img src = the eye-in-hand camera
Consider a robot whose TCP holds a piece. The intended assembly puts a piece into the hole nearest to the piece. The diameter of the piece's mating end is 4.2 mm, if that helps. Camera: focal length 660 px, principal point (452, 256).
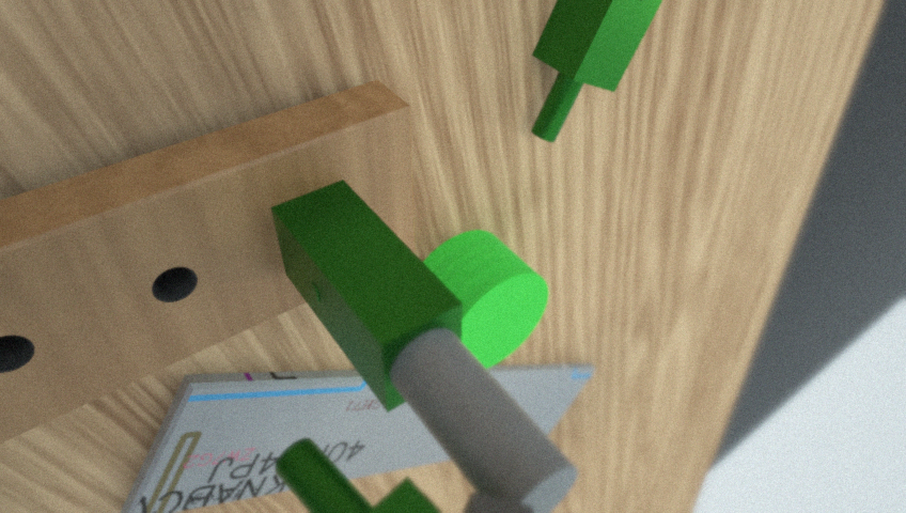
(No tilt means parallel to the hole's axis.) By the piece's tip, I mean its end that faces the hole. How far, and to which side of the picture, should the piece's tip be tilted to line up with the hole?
9° to the right
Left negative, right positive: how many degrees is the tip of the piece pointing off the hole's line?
-9°
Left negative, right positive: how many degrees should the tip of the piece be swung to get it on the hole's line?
9°
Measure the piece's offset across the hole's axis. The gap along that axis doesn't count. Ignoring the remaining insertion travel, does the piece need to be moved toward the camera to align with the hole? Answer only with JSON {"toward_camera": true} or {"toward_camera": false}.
{"toward_camera": true}
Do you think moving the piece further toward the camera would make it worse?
No
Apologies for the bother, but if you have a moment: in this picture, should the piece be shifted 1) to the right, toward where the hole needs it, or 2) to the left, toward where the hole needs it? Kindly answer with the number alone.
2
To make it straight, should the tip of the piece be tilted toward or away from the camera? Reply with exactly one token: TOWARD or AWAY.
AWAY
